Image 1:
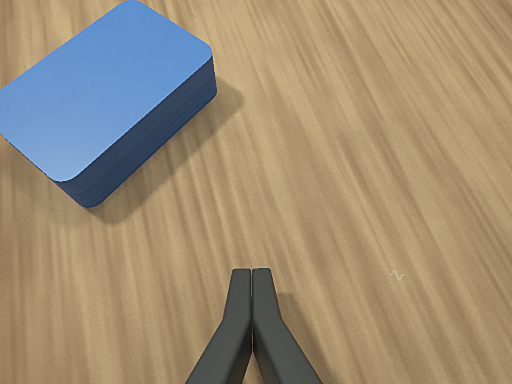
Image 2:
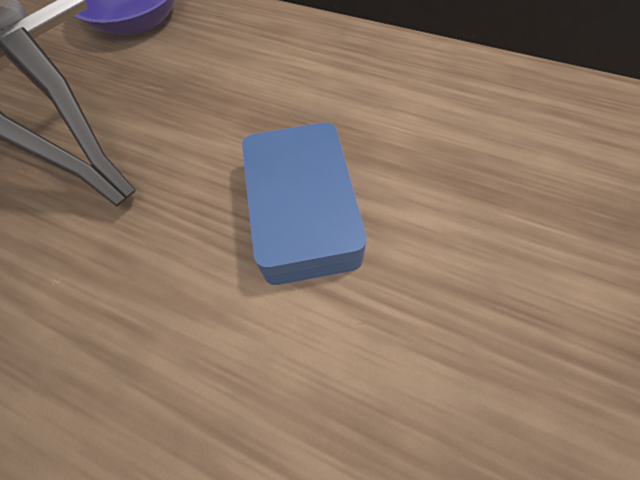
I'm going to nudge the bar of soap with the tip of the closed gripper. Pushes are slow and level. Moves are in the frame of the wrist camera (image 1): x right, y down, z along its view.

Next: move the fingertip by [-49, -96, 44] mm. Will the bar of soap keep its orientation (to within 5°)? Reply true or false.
false

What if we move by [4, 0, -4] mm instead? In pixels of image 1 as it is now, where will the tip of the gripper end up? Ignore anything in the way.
[263, 288]

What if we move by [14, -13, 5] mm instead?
[289, 247]
